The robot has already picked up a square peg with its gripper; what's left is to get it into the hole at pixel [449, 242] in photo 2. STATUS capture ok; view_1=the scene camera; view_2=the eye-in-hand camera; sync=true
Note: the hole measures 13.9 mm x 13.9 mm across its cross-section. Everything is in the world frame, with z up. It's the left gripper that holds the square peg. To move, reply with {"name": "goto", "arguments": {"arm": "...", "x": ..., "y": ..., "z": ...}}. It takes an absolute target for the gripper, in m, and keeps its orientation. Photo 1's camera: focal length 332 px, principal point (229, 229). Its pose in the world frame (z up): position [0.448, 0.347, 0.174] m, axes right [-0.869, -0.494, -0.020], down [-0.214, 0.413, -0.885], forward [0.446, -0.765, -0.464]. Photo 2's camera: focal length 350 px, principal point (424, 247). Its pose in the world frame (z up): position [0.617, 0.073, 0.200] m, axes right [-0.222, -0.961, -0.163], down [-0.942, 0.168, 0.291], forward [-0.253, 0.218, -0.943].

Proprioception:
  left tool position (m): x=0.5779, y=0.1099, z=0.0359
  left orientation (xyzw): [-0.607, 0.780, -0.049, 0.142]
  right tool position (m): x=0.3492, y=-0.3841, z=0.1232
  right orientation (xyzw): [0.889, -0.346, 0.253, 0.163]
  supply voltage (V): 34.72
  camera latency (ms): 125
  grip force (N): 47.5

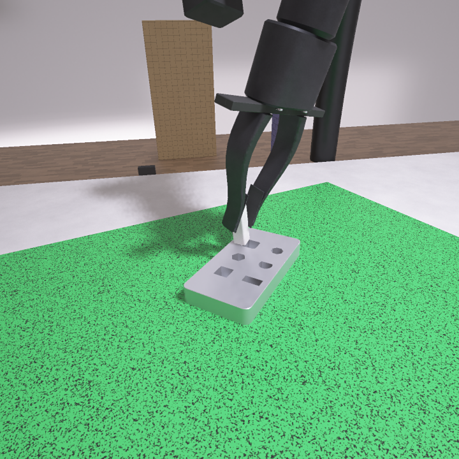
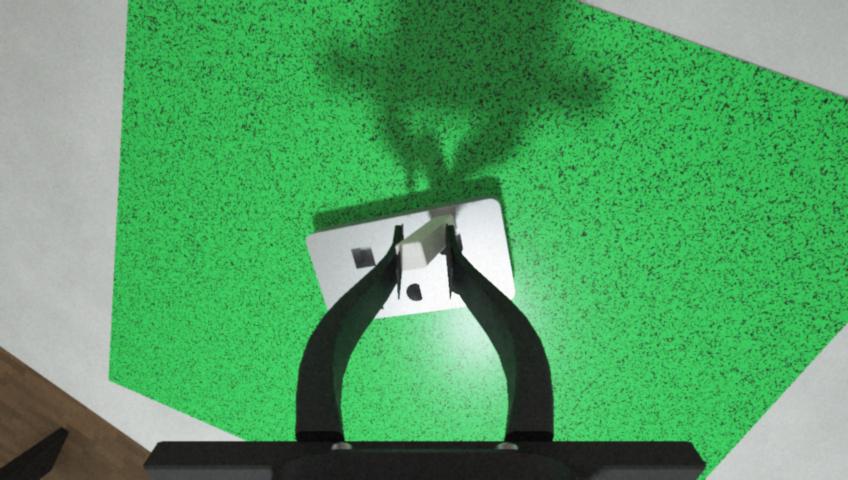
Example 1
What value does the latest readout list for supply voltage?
34.72 V
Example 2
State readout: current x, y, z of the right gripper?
x=0.3492, y=-0.3841, z=0.1232
